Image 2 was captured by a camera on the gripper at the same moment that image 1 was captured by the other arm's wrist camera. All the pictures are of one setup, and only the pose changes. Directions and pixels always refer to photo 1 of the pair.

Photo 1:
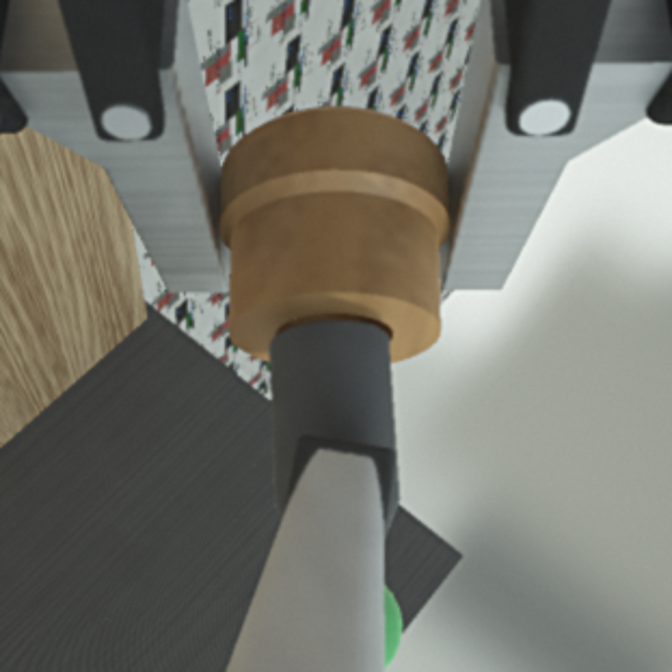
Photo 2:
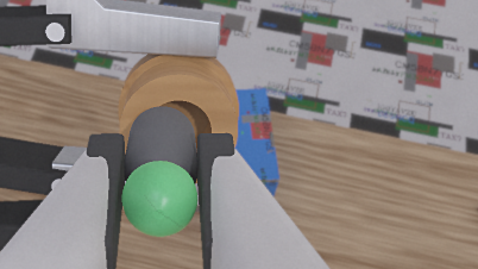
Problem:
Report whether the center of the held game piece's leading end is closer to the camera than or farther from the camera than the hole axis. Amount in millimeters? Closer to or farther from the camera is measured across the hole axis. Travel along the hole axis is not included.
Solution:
3.7 mm closer
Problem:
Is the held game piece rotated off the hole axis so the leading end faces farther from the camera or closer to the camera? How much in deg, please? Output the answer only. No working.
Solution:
1° closer
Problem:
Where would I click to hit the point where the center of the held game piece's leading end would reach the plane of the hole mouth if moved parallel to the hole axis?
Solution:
(329, 325)

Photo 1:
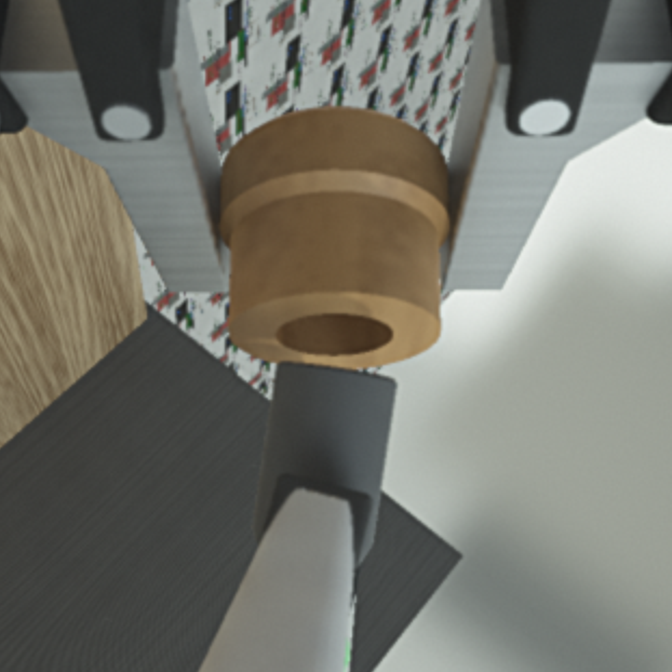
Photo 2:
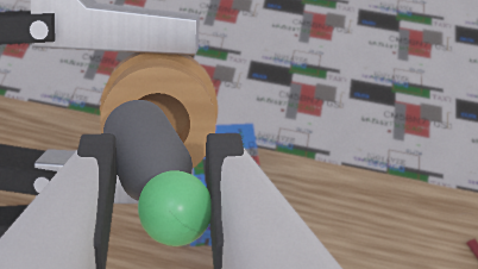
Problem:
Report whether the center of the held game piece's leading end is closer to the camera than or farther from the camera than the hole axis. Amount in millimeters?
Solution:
5.0 mm closer
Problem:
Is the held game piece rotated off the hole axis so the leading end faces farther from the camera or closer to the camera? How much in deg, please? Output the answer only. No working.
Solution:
15° closer
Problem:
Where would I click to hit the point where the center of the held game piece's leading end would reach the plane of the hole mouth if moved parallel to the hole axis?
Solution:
(337, 321)

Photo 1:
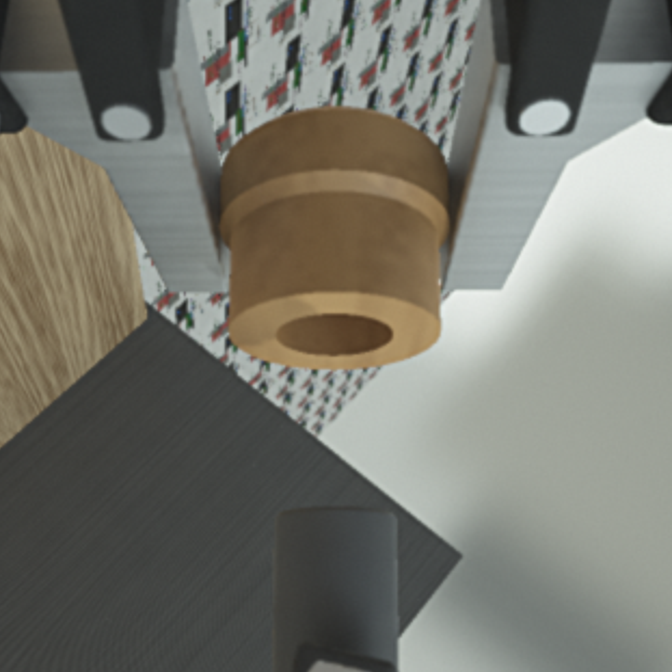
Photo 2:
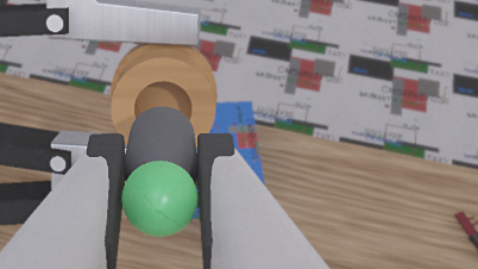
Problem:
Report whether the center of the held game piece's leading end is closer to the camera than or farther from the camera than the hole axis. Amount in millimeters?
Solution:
0.0 mm
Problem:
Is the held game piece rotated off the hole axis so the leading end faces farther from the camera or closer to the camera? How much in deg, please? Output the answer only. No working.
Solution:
0°
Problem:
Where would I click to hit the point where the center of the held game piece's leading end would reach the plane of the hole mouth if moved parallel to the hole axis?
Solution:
(334, 336)
